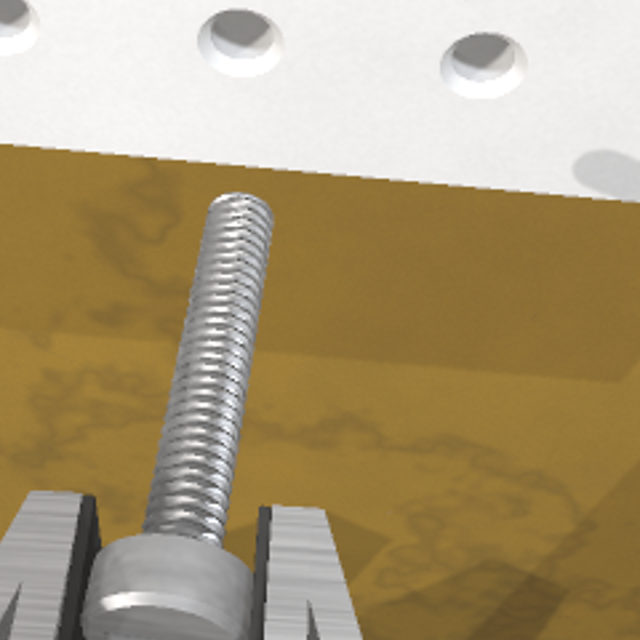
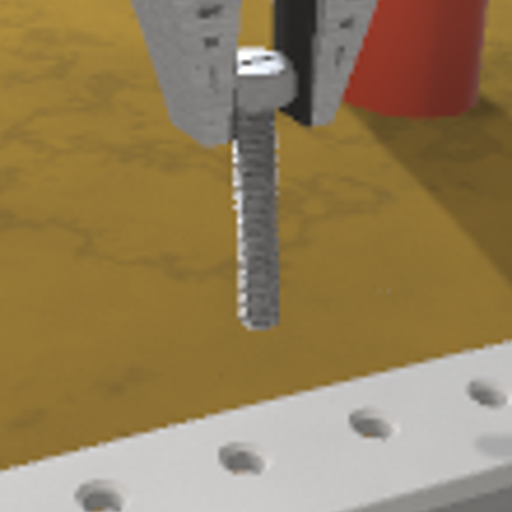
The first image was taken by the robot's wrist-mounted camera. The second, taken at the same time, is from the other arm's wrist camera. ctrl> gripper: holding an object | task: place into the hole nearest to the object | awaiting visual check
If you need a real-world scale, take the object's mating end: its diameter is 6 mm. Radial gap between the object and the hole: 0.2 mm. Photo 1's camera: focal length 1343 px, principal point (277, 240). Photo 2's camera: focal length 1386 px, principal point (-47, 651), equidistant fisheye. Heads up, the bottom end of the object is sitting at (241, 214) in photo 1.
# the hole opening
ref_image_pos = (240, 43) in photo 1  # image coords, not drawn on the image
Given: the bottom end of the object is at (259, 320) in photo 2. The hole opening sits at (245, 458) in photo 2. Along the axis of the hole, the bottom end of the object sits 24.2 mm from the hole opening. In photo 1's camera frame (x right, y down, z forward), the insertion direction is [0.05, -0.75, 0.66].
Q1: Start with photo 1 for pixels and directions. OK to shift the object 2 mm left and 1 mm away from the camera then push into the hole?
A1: Not yet. Swing the object's tail end 3.3° right and 2.6° away from the camera, pivoting on its tip. Then make that move, and push it straight in.
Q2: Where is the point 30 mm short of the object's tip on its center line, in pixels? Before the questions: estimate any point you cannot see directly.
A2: (188, 506)
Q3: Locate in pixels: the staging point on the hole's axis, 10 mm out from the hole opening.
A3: (233, 112)
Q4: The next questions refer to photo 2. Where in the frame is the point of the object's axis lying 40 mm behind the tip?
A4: (251, 67)
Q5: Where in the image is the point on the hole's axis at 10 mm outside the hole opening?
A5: (249, 406)
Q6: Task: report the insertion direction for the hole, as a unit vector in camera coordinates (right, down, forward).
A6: [0.07, 0.70, 0.71]
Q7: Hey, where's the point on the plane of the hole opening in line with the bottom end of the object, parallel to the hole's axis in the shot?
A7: (250, 450)
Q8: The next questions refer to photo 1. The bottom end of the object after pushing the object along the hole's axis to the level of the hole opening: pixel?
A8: (258, 34)
